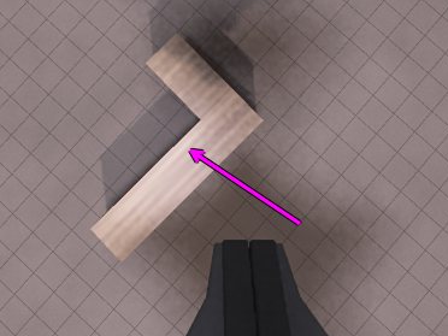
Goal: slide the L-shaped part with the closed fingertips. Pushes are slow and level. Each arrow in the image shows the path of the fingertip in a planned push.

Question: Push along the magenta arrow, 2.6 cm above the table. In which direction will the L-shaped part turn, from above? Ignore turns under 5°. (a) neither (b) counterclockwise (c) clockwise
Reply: a
